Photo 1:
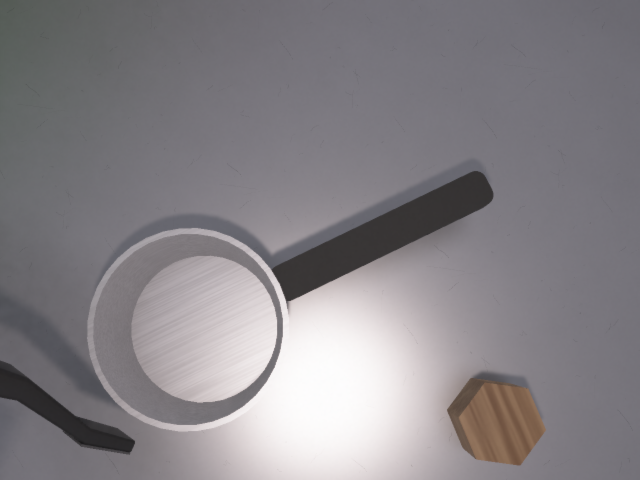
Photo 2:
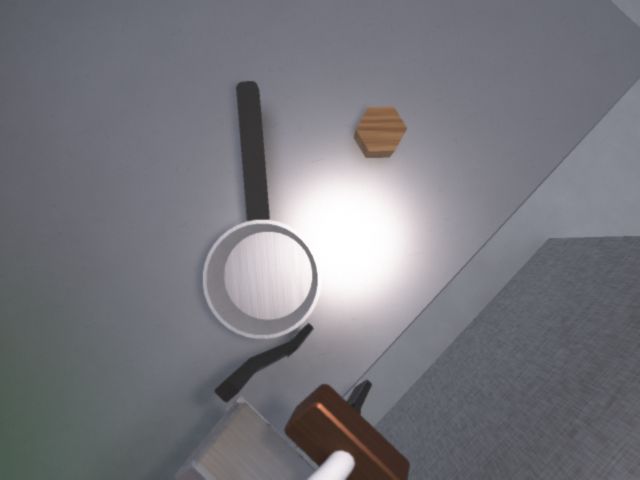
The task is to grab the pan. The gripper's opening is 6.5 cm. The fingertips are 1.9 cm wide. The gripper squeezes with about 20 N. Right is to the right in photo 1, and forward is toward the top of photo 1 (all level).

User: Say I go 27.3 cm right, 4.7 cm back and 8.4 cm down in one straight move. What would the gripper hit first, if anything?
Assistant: Nothing
